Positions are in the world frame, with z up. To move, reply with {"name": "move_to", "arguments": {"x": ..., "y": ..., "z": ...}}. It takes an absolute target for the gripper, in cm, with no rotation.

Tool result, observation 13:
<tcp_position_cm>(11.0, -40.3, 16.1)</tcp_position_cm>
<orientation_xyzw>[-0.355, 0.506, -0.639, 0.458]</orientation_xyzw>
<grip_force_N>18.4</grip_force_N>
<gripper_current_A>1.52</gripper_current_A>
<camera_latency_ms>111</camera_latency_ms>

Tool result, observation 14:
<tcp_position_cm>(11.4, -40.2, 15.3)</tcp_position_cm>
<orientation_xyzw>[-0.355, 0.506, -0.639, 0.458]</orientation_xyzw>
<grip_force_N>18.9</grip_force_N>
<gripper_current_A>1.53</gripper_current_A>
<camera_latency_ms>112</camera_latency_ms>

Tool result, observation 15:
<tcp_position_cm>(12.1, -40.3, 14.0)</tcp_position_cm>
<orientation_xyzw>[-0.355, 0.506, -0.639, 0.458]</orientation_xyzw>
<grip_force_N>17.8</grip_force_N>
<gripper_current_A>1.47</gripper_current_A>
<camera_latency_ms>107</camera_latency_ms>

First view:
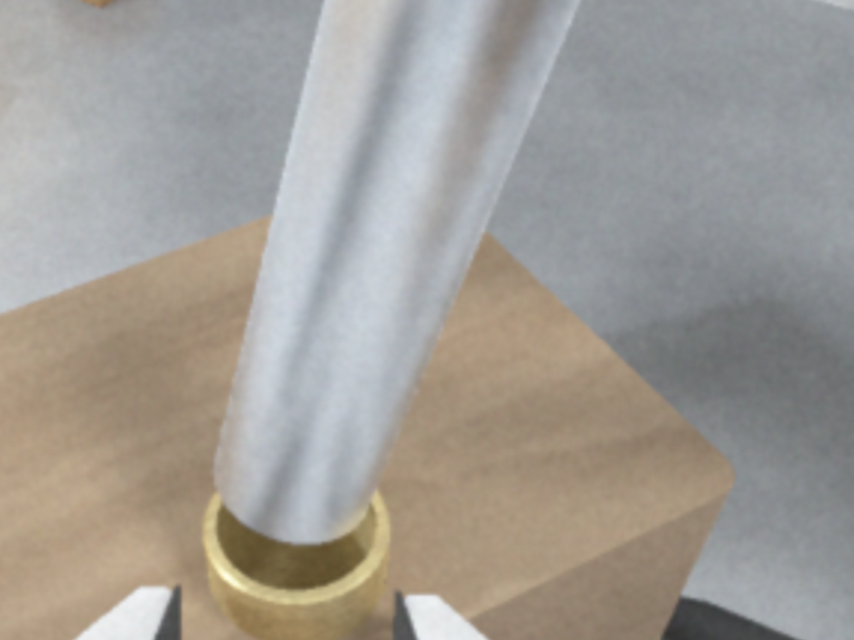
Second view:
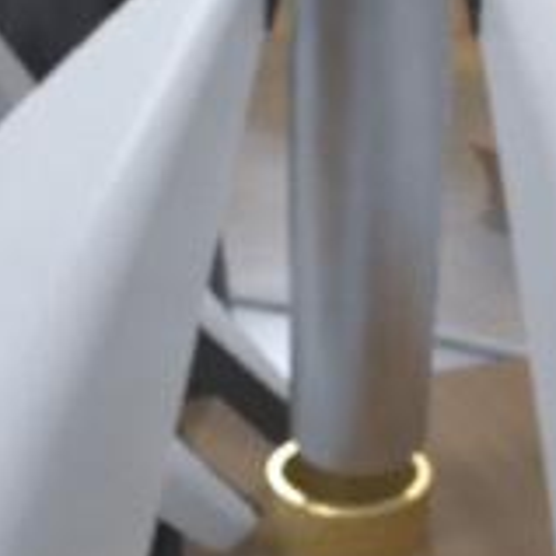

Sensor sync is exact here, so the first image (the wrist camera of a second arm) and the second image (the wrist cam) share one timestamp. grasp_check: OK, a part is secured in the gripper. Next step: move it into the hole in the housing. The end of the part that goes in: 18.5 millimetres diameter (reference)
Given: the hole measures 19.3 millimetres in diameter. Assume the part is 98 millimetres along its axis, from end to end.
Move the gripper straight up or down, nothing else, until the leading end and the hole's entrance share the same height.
{"name": "move_to", "arguments": {"x": 12.1, "y": -40.3, "z": 13.3}}

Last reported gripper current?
1.47 A

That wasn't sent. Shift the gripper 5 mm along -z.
{"name": "move_to", "arguments": {"x": 12.1, "y": -40.3, "z": 13.5}}
